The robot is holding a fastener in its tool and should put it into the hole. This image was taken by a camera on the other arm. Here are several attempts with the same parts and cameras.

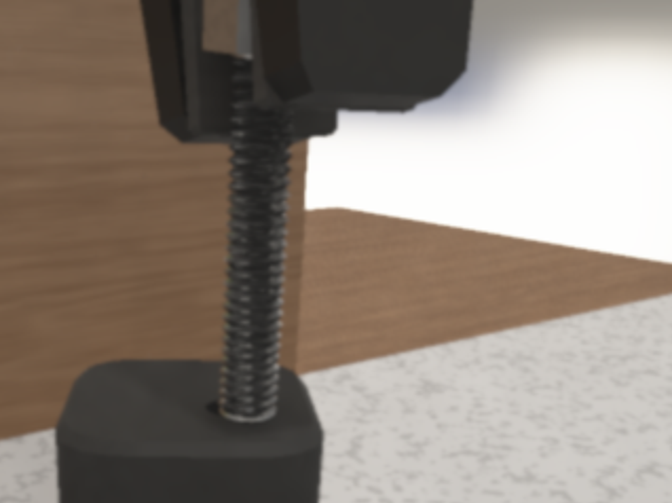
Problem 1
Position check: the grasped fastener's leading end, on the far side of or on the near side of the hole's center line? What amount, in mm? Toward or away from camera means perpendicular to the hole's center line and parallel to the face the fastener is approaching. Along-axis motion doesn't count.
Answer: 3.0 mm to the near side
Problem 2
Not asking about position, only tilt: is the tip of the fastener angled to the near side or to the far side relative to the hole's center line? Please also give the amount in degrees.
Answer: 4.8° to the far side
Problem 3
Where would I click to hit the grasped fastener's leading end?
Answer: (247, 413)
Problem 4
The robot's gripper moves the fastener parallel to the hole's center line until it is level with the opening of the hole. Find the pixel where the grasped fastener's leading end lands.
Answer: (246, 416)

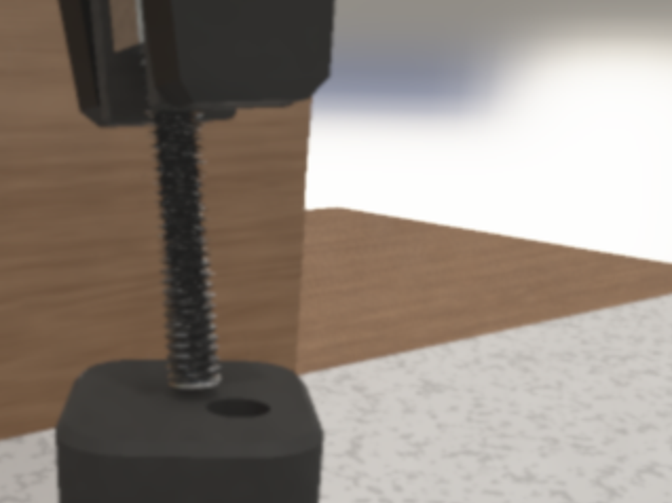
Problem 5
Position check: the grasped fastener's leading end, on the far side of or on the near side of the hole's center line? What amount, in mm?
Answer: 4.5 mm to the far side
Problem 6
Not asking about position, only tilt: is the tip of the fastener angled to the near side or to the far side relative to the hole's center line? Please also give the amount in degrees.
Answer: 5.7° to the near side
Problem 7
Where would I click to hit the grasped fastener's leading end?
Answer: (194, 385)
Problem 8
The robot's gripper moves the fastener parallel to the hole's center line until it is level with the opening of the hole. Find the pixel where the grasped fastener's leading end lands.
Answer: (194, 394)

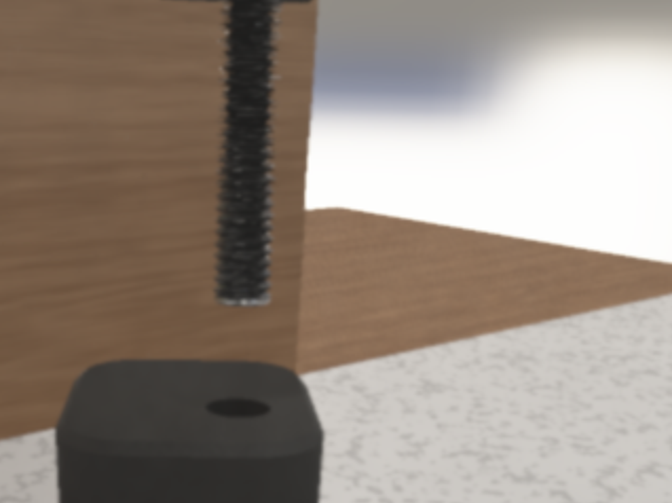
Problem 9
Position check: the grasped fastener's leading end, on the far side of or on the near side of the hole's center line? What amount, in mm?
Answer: 0.0 mm
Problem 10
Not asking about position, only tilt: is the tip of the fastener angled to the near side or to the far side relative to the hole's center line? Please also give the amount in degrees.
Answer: 0.0°
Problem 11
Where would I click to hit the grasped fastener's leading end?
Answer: (241, 301)
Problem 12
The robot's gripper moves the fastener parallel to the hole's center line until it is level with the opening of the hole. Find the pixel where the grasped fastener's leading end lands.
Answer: (237, 407)

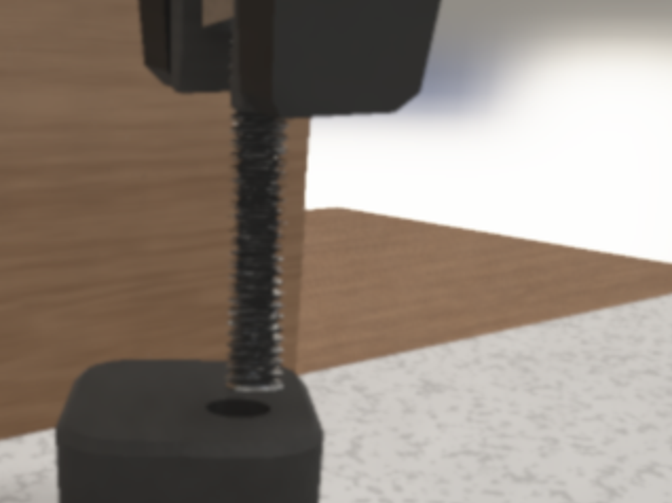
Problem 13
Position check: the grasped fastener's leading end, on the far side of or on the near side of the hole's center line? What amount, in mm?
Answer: 2.0 mm to the near side
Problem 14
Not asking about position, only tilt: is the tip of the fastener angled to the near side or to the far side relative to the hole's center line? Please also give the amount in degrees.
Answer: 7.2° to the near side
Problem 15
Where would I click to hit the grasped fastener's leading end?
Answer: (253, 388)
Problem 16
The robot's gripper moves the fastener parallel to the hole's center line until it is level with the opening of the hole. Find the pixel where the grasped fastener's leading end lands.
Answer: (252, 414)
